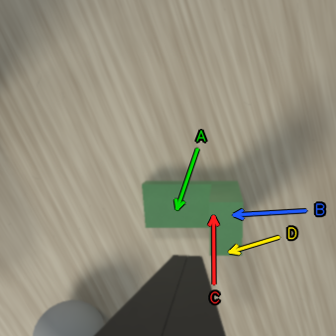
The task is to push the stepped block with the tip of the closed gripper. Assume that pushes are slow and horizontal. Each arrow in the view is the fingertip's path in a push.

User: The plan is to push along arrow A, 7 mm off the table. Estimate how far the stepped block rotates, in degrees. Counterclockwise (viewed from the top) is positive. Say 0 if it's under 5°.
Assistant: 44
